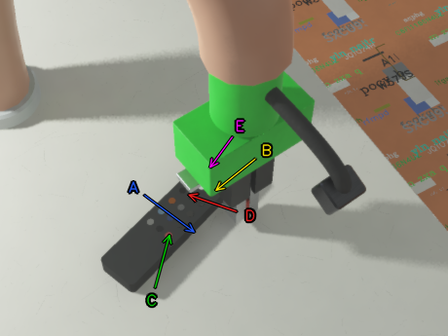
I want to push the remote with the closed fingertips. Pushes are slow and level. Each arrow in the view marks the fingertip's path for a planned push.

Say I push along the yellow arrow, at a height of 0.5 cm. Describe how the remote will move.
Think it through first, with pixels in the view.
The push goes from [255, 159] to [216, 190].
In the view, it goes mostly left.
The center of mass is at [173, 219].
The push's line passes through the center of mass.
Pushing left, through the center of mass, slides it with almost no turn.
Answer: It slides along with almost no turn.
